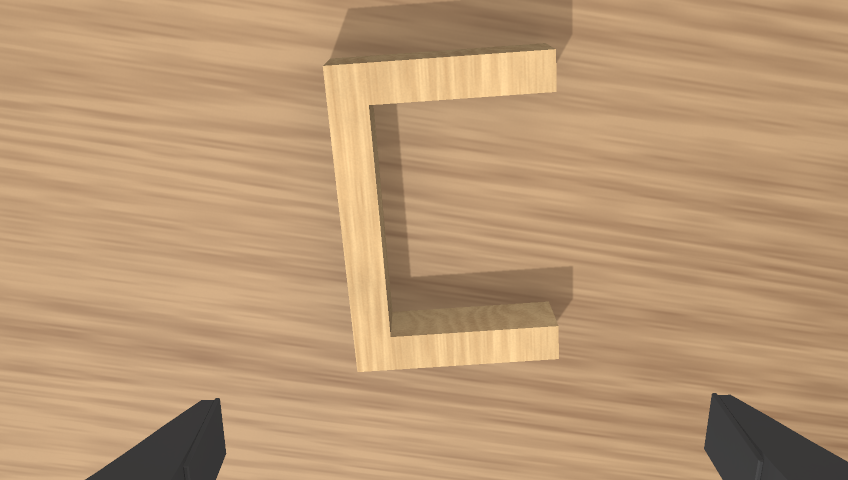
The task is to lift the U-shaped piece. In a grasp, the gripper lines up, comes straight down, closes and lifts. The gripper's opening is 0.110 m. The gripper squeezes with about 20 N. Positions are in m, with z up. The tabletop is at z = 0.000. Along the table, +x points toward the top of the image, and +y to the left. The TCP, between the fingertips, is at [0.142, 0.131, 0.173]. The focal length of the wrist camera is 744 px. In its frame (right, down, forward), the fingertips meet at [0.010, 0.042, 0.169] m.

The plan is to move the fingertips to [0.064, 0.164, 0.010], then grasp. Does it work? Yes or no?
No

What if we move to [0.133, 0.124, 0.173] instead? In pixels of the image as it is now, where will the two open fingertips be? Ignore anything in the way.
[257, 459] and [732, 454]

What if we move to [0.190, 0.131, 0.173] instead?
[202, 227] and [737, 222]

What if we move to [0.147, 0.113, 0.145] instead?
[315, 347] and [737, 342]

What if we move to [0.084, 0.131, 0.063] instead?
[305, 393] and [586, 391]

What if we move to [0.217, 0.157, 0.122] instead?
[144, 64] and [572, 61]

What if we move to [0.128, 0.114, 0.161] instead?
[309, 449] and [750, 444]
